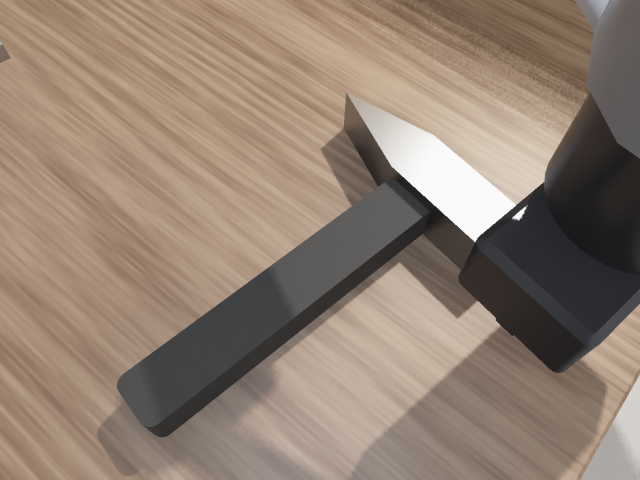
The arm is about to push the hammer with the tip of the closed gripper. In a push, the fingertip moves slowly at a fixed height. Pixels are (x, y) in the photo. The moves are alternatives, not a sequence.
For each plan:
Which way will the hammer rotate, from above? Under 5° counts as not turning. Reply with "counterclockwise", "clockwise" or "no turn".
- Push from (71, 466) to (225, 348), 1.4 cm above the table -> no turn
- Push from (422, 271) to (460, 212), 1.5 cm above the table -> counterclockwise
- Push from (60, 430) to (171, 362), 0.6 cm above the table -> no turn
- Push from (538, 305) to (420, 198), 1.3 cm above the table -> no turn
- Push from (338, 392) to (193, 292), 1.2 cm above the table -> clockwise
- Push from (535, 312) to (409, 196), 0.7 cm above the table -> no turn
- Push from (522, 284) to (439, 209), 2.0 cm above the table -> no turn
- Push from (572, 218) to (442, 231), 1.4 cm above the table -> clockwise
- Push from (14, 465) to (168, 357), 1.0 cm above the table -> no turn
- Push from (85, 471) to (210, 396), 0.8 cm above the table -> no turn
